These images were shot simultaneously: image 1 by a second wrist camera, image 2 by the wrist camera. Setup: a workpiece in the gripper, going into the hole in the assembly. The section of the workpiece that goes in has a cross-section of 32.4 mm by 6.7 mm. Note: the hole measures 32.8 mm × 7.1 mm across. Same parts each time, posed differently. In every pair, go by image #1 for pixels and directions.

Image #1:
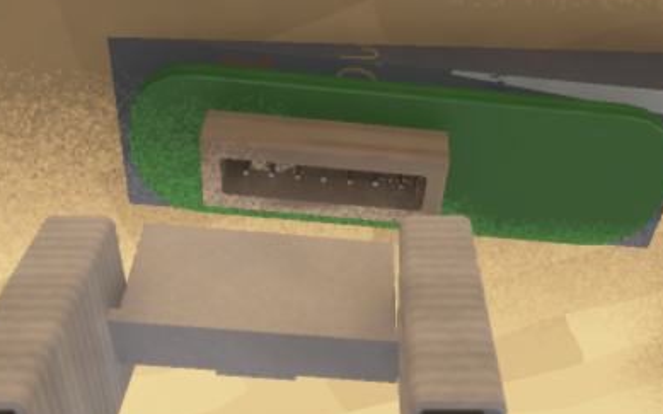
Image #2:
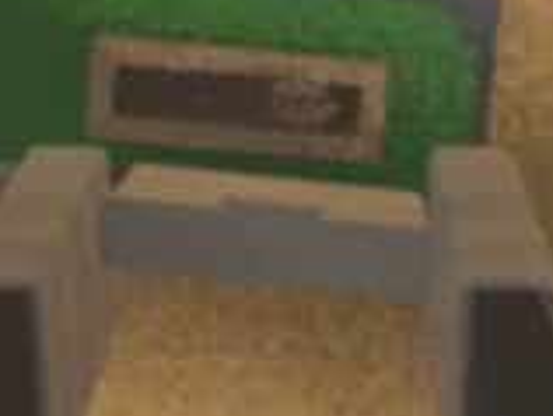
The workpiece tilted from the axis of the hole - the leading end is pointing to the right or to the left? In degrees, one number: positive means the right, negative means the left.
-1
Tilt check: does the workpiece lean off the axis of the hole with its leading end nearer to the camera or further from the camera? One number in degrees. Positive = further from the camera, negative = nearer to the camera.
2
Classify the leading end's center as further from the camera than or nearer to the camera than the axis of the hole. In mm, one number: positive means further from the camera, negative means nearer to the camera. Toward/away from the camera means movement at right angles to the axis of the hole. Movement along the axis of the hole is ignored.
-8.1
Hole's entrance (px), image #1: (323, 185)

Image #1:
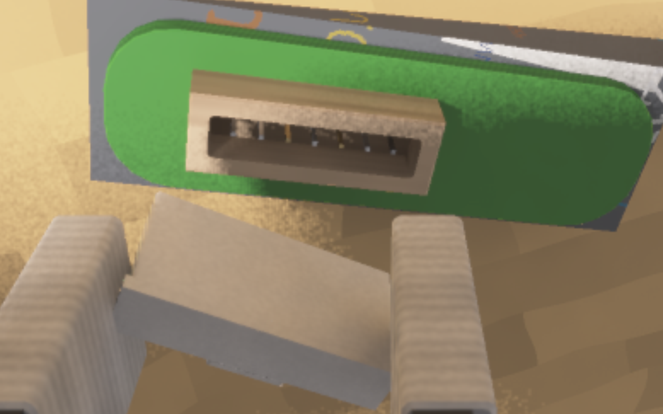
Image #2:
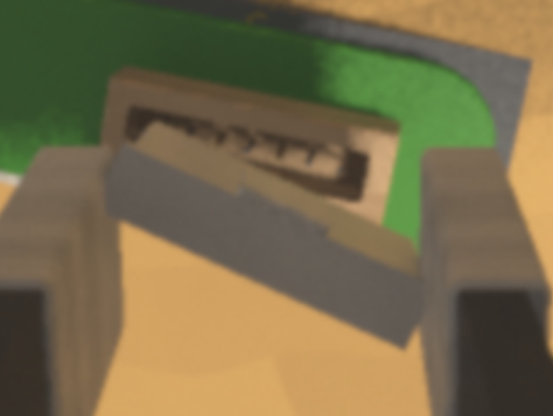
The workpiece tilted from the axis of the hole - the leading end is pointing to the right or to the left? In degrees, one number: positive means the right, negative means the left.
6
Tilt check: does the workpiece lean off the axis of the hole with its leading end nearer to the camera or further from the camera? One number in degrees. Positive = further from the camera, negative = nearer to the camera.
-4
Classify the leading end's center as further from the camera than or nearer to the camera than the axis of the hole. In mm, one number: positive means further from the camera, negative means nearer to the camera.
0.4
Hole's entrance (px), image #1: (315, 148)

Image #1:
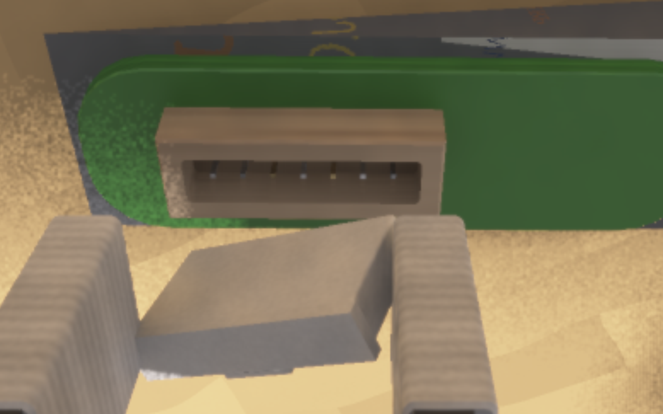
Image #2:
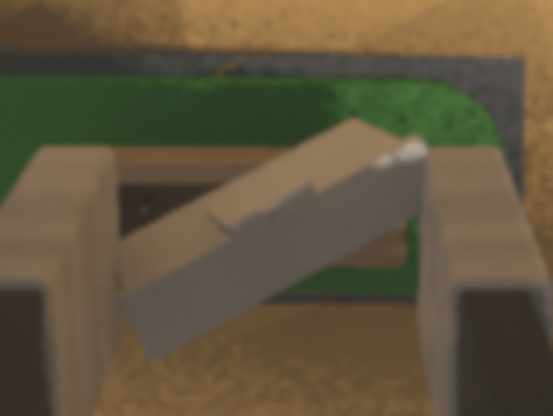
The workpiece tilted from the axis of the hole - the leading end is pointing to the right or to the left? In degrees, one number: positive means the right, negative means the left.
18
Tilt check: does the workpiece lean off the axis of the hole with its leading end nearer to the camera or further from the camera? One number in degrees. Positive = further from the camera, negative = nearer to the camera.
-2
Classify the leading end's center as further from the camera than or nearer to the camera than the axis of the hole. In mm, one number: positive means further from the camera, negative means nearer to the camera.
3.3
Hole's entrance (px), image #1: (302, 182)
